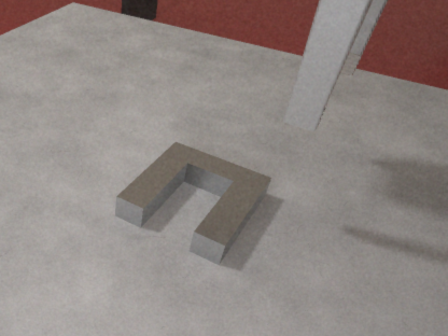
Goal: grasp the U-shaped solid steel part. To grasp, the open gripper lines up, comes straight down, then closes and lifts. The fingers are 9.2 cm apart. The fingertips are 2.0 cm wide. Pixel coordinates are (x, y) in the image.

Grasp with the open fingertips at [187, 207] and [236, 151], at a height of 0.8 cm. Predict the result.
It's held firmly, and lifts cleanly.
